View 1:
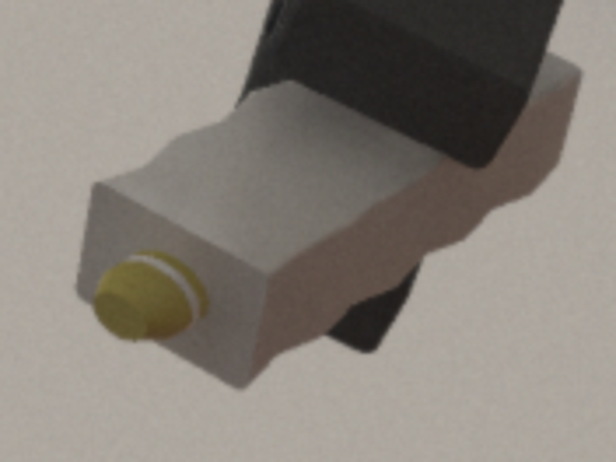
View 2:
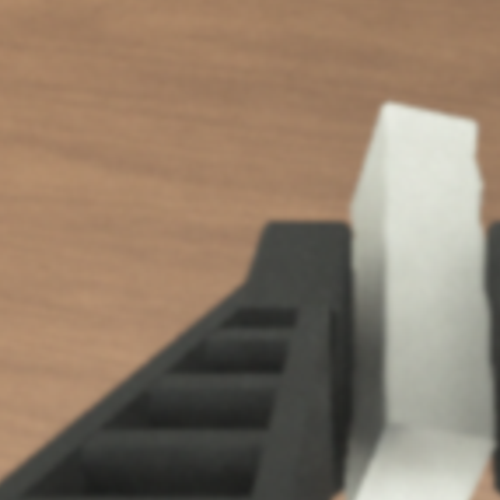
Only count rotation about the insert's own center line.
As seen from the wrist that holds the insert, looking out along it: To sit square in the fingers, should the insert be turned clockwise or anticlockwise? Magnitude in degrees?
anticlockwise, 16°
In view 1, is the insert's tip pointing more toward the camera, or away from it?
toward
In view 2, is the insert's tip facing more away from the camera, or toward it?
away
